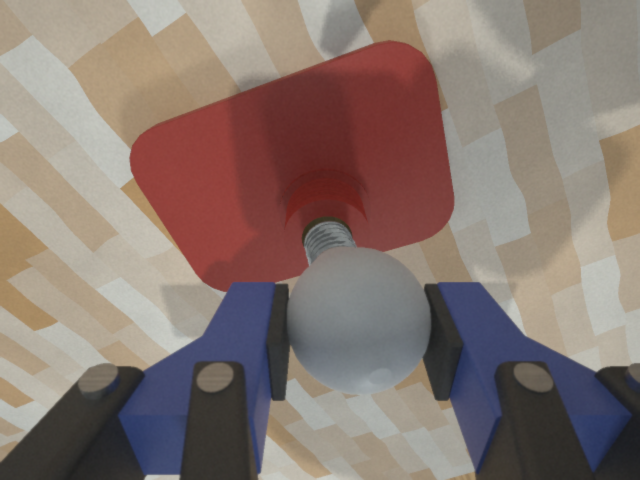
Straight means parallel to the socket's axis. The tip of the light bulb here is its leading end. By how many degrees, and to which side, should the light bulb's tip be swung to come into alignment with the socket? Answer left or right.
9 degrees, right
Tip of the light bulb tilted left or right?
Left
